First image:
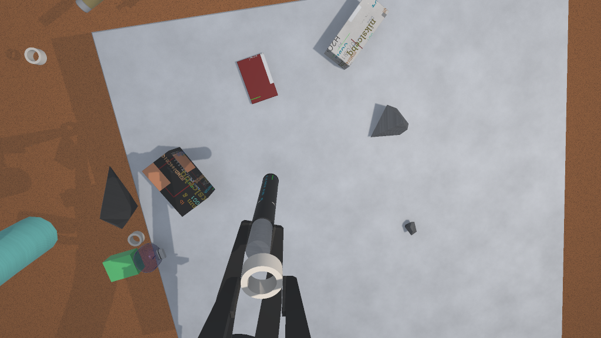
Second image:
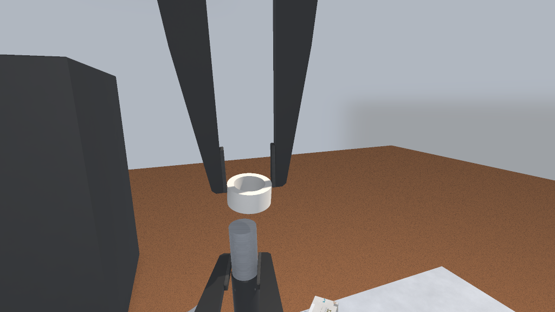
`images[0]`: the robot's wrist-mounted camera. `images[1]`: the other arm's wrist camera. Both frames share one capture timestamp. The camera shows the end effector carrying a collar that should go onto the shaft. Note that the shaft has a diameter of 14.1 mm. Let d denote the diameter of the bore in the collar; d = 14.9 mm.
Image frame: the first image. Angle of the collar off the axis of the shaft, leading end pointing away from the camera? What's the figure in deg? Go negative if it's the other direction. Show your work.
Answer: If it were straight, the collar would be seen about 36° from end-on
It's seen about 41° from end-on
Its back end leans 41 - 36 = 5° away from the camera, so its leading end points towards the camera
Answer: -5

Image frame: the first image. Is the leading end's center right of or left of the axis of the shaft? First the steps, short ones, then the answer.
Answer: Leading end at (262, 268), shaft at (257, 251)
Gap along the axis ≈ 14.3 mm
Pushed straight on, it lands at (264, 253)
Its miss has a component of 7.1 px right
Scale that way ≈ 1.72 px/mm
Offset = 7.1 / 1.72 = 4.1 mm
Answer: Right

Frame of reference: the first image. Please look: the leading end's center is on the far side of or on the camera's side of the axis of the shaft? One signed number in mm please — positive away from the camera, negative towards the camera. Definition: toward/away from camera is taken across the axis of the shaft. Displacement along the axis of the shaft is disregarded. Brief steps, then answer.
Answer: The first image: leading end at (262, 268), shaft at (257, 251)
The second image: leading end at (249, 201), shaft at (242, 226)
Let g be the gap along the axis, d the offset away from the first image's camera, and s the offset to the right in the first image
s ≈ 4.1 mm
In the first image it looks 8.5 mm out along the axis: 0.54 g + 0.84 d - 0.02 s = 8.5
In the second image it looks 11.3 mm out along the axis: 0.84 g - 0.53 d - 0.06 s = 11.3
Solving: g = 14.4 mm, d = 1.0 mm
Answer: 1.0
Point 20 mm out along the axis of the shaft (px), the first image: (253, 273)
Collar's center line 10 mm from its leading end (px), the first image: (261, 282)
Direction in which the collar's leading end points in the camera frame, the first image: [-0.09, -0.38, 0.92]
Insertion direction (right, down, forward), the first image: [-0.04, -0.29, 0.96]
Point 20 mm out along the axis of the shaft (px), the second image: (240, 190)
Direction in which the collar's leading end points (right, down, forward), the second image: [-0.06, 0.92, 0.40]
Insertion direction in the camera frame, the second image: [0.01, 0.95, 0.32]
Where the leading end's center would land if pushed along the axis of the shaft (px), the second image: (250, 226)

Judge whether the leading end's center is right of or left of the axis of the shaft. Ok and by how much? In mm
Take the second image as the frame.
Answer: Right, 4.0 mm

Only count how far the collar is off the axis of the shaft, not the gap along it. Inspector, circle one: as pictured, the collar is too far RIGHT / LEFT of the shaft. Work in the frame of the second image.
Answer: Right

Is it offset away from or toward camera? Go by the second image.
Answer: Toward

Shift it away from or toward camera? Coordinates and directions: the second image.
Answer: Away
